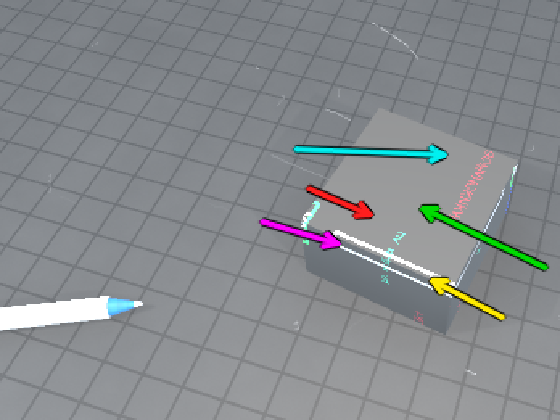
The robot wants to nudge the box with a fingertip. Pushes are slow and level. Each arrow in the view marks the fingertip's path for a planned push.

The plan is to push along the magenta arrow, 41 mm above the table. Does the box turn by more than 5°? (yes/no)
yes
